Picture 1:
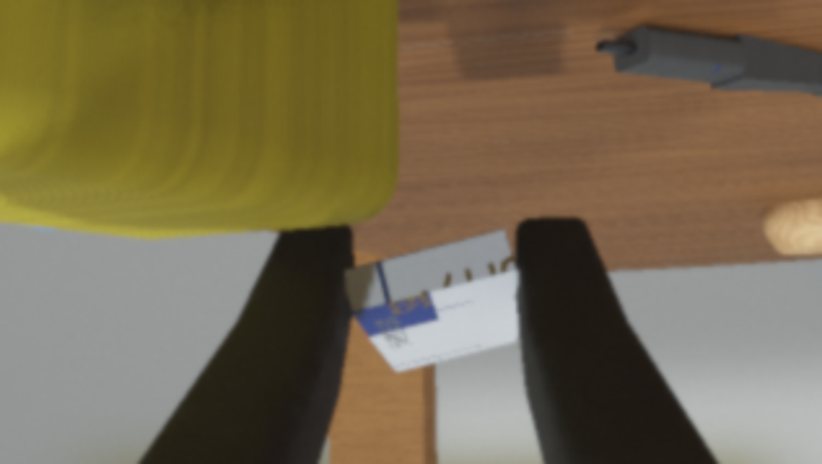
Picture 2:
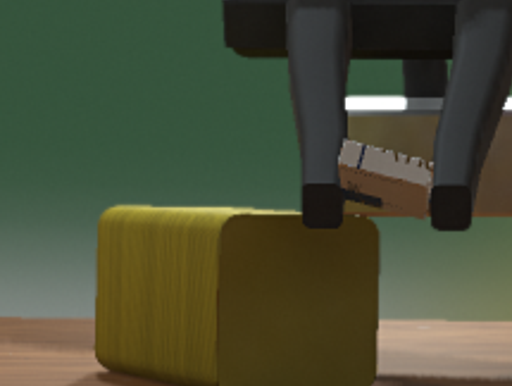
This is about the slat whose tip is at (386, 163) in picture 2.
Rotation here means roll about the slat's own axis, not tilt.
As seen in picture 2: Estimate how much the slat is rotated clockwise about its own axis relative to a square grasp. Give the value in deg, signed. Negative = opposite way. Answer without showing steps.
14
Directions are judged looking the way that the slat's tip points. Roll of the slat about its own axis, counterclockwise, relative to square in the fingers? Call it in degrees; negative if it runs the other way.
14
